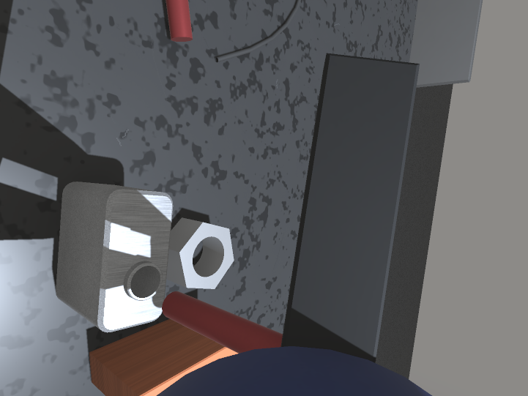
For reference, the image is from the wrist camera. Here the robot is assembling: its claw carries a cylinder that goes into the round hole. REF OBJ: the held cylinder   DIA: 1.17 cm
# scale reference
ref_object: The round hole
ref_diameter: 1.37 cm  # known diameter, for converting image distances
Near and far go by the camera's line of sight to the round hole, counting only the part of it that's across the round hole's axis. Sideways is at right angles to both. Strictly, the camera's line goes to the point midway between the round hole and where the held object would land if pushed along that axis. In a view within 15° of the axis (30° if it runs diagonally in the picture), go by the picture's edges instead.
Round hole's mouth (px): (146, 281)
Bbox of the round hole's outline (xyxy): [130, 265, 160, 298]
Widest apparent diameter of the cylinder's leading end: 28 px
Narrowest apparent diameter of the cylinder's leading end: 20 px
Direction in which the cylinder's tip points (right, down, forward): [-0.77, -0.11, 0.62]
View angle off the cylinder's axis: 41 degrees
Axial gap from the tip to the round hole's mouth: 4 mm
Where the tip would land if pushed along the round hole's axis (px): (167, 301)
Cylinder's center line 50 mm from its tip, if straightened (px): (260, 347)

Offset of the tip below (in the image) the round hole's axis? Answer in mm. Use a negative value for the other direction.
3

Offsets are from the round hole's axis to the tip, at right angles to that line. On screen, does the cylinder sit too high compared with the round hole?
No

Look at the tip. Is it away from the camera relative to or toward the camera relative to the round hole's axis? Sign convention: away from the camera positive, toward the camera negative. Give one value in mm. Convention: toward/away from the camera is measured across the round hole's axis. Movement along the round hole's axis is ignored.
15

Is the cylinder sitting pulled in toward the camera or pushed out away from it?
Pushed out away from the camera, 15 mm.
